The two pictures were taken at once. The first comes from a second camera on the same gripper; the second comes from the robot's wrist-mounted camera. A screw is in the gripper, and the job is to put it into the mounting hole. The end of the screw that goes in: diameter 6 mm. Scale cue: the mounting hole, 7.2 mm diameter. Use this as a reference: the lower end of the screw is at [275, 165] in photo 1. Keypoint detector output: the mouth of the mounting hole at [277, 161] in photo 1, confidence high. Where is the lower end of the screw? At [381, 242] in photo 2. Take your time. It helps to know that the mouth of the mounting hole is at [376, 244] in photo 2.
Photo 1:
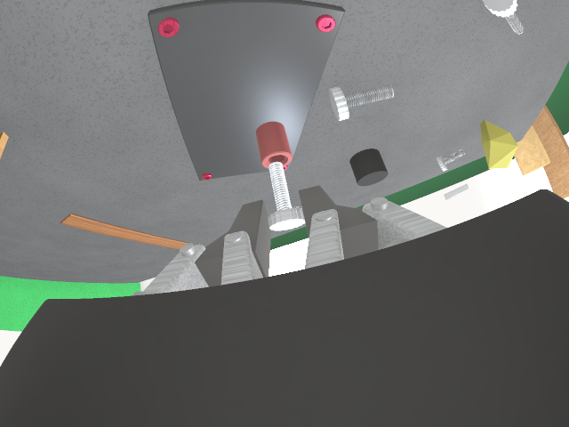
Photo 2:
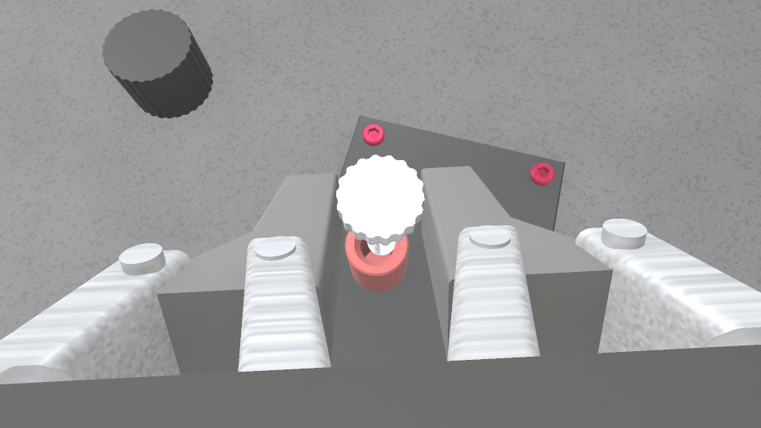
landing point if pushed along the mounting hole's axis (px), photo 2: [381, 244]
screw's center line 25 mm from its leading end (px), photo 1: [286, 221]
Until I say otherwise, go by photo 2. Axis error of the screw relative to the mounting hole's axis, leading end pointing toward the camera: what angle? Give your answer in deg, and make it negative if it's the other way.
-1
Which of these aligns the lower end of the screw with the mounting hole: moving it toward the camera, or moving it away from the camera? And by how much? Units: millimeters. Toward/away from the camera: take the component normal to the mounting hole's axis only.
away, 0.2 mm
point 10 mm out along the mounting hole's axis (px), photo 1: [281, 181]
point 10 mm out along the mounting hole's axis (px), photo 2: [375, 228]
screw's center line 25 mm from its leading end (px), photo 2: [380, 199]
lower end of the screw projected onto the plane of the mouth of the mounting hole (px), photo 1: [274, 161]
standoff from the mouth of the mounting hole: 1.7 mm
